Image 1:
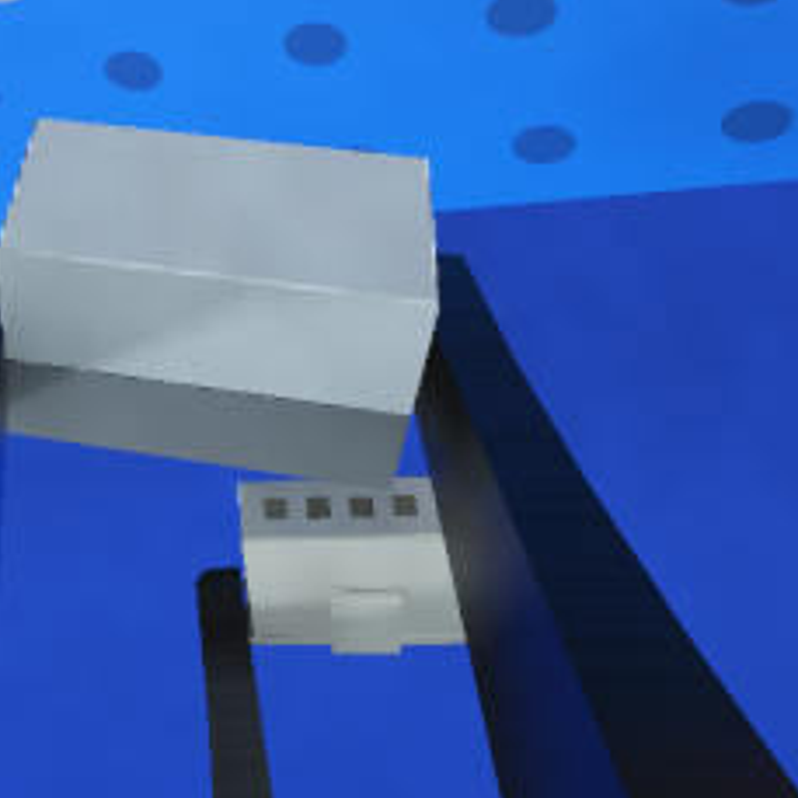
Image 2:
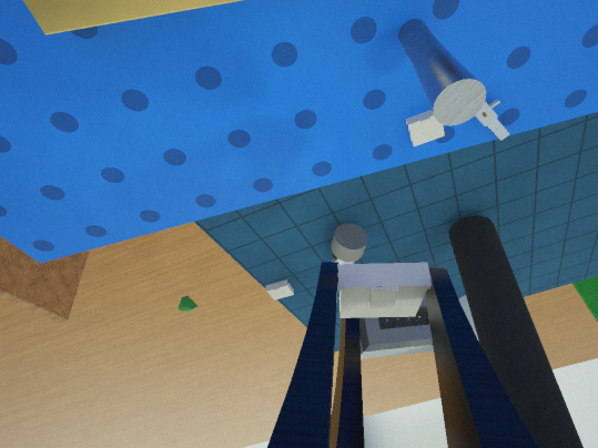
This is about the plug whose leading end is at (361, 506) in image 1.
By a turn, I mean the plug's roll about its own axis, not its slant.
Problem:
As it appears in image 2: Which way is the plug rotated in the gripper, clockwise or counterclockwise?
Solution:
Counterclockwise
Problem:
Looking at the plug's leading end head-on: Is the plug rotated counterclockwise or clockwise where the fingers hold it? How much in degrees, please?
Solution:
Clockwise, 5°
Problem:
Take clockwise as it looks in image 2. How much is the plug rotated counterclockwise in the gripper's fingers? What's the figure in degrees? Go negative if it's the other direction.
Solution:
+5
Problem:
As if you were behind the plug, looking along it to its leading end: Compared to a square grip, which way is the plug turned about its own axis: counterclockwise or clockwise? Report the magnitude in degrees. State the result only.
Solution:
Counterclockwise, 5°
